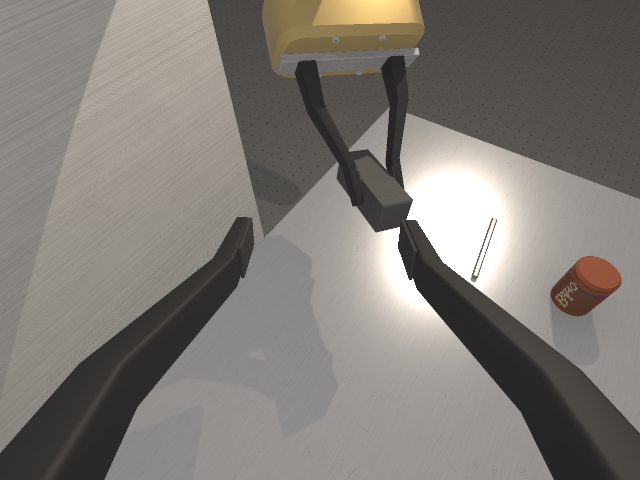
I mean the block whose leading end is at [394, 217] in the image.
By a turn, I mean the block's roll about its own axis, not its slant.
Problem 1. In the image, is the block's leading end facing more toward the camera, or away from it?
Toward
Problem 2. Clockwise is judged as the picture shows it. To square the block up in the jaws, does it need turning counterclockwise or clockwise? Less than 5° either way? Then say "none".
none
